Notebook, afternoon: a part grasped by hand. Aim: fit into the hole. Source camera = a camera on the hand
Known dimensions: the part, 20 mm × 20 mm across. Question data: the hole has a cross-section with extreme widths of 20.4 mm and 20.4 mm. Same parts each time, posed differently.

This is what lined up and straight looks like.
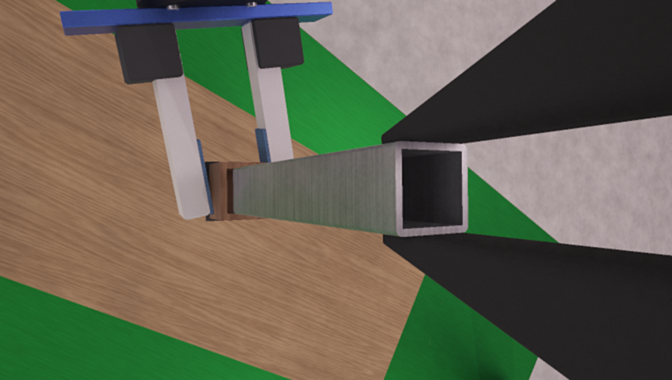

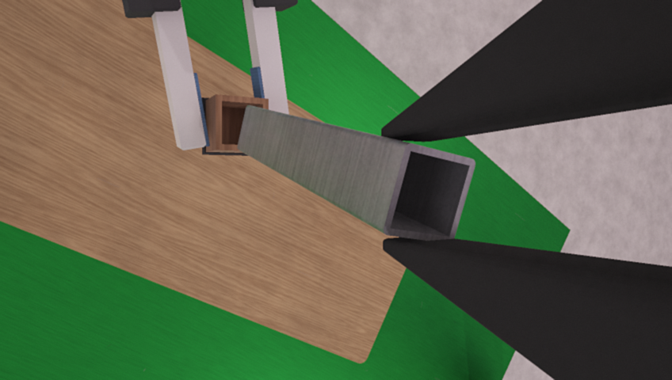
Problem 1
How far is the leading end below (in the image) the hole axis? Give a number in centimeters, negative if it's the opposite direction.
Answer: 0.61
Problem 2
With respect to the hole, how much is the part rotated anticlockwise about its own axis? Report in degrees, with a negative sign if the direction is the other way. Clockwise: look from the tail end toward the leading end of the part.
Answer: -10
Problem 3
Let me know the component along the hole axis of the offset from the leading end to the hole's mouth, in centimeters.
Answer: 2.45 cm

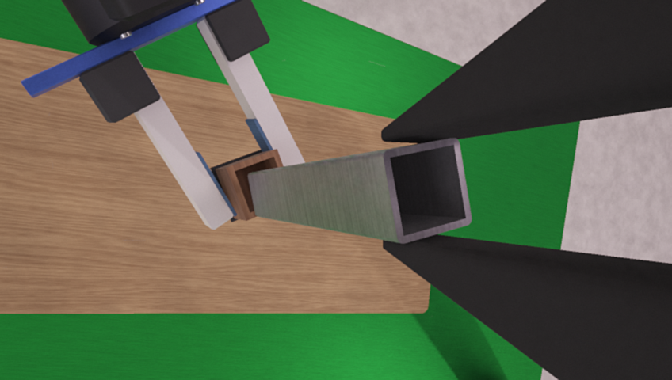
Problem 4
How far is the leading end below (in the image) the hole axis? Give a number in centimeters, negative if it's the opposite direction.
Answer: 0.33
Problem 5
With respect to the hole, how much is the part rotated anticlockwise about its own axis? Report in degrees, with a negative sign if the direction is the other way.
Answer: -10
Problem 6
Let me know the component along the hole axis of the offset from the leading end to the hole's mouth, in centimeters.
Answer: 1.05 cm

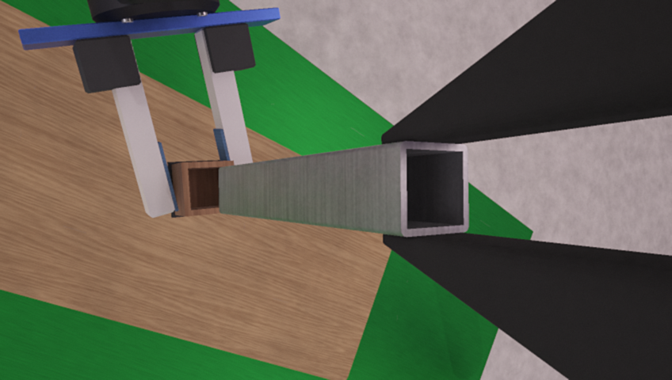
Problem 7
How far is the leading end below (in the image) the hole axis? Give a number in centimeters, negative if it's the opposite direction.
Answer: 0.13
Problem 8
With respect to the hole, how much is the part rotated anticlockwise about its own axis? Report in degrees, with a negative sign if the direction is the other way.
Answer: -3
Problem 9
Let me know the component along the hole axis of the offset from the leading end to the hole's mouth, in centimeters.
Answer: 3.55 cm

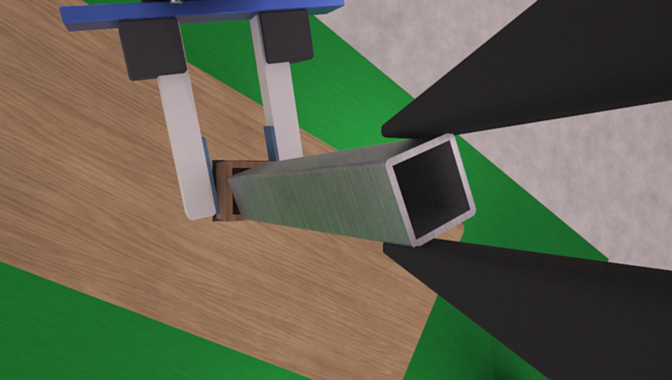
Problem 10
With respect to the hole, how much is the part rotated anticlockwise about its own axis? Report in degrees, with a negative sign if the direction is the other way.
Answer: 21
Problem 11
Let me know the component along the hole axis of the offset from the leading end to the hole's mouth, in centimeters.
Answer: 0.08 cm

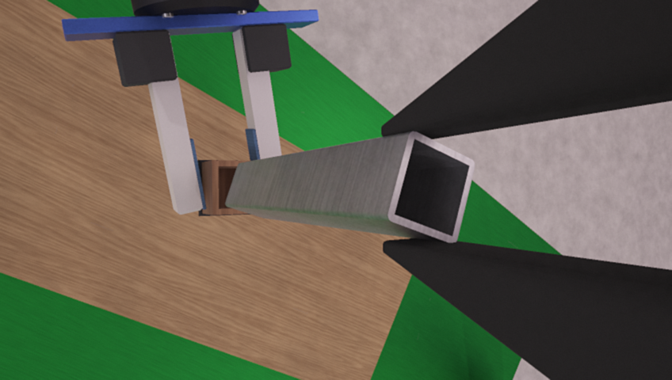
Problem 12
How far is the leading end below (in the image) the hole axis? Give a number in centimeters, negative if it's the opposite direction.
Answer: 0.18
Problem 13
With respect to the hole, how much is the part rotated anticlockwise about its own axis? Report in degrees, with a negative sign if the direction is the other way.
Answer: -19
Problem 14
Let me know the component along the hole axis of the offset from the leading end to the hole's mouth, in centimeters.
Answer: 2.47 cm

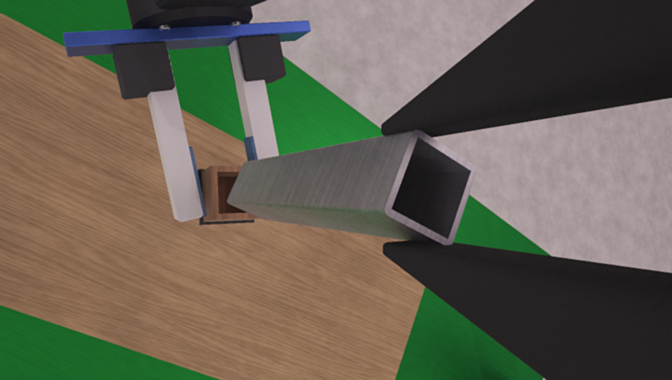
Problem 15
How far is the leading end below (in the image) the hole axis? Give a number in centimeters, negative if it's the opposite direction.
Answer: 0.20
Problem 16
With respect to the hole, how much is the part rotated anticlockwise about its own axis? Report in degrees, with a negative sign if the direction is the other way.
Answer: -25
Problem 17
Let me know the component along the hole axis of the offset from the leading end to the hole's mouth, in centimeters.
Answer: 2.65 cm
